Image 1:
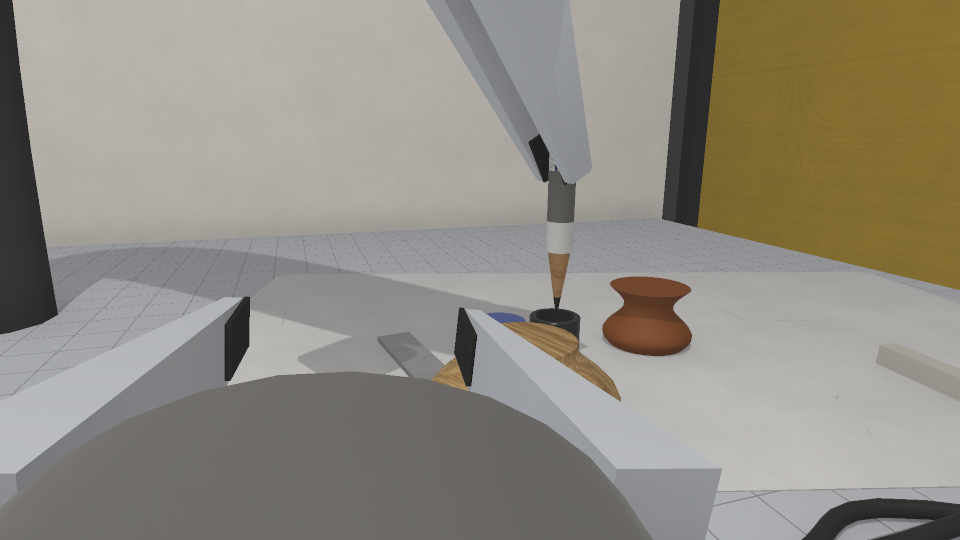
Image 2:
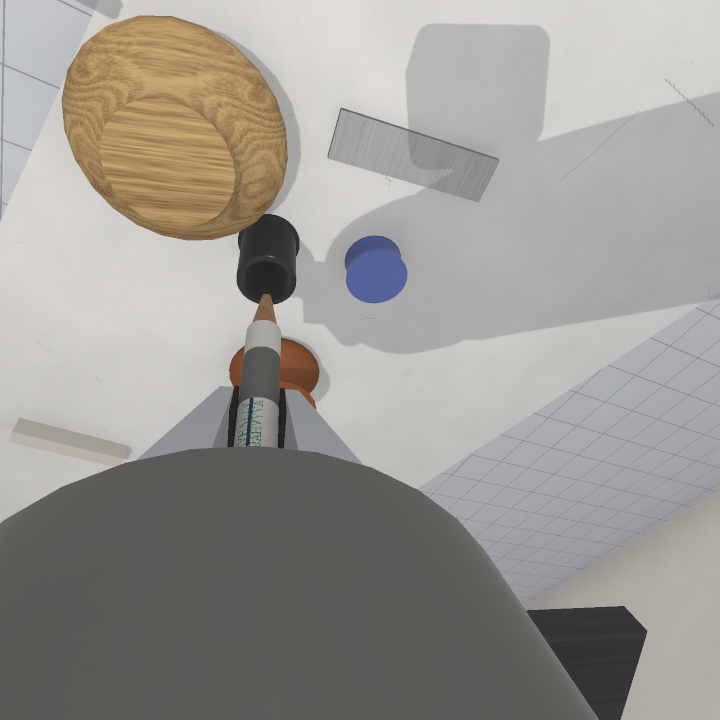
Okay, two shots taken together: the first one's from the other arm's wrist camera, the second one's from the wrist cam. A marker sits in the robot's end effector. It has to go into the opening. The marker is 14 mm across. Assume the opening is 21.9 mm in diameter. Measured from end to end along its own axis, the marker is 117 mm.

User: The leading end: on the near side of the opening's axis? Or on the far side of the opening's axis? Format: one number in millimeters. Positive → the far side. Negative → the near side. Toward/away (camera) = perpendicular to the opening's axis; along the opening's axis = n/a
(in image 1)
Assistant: 1.3
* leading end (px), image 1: [556, 310]
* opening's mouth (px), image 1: [554, 315]
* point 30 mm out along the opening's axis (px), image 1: [557, 261]
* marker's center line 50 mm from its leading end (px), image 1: [560, 219]
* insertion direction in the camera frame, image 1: [0.00, 0.97, 0.24]
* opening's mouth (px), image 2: [266, 281]
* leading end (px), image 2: [267, 287]
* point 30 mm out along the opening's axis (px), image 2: [263, 322]
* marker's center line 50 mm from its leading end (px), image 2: [261, 361]
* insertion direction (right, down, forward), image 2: [-0.10, -0.68, 0.73]
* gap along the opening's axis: 2.3 mm
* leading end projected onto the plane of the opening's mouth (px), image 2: [267, 284]
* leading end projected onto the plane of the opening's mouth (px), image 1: [556, 314]
